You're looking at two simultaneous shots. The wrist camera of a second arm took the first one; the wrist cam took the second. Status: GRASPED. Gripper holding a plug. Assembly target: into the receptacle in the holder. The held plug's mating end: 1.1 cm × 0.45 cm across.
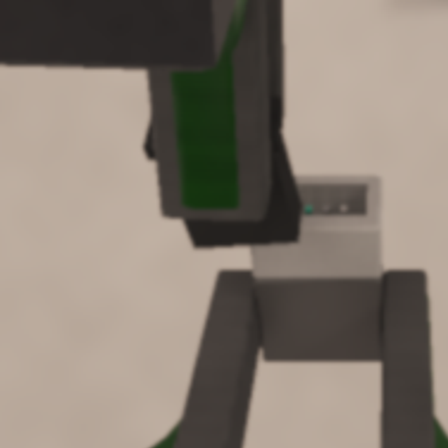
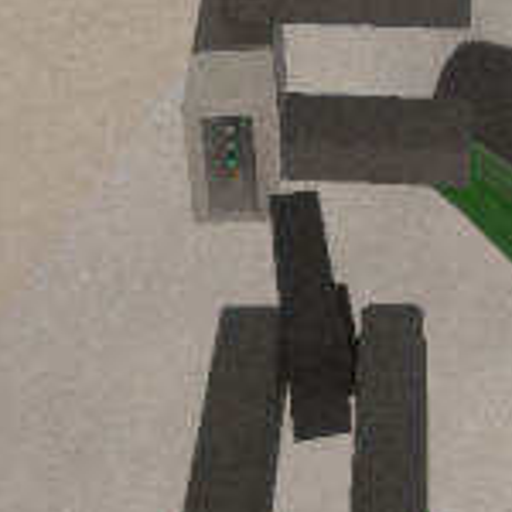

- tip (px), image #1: [249, 228]
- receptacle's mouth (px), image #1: [316, 199]
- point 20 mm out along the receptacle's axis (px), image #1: [308, 57]
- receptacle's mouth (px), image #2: [230, 165]
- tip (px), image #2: [295, 230]
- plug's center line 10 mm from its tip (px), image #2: [309, 318]
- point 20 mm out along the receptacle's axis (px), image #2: [211, 332]
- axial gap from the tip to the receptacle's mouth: 1.9 mm
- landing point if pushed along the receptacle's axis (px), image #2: [296, 216]
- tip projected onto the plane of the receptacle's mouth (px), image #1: [251, 241]
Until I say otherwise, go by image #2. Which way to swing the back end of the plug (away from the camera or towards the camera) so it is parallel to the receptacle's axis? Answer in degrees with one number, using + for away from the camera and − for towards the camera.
-5
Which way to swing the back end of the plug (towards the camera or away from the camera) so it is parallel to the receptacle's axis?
towards
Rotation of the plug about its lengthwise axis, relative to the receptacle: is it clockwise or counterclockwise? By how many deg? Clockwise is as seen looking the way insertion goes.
0 deg
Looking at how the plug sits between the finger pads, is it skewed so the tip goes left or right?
left
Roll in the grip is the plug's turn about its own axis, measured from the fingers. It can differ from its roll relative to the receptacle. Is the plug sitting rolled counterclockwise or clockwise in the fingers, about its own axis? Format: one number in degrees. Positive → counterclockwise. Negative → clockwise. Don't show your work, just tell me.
-1
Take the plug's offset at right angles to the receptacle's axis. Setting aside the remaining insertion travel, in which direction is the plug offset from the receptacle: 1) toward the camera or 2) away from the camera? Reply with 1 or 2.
2
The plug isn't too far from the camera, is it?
Yes, it is.
